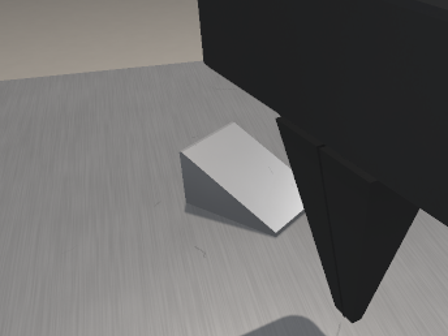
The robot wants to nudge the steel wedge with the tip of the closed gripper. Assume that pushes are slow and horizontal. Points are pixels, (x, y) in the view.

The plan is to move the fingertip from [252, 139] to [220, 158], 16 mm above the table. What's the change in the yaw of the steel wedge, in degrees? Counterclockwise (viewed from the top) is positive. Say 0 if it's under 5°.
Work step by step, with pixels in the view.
In the view, it goes mostly left.
The center of mass is at [240, 179]. Projected to the push's height, it's at [240, 173].
The push's line passes above the center of mass.
Pushing left, above the center of mass, turns it counterclockwise.
Answer: 24
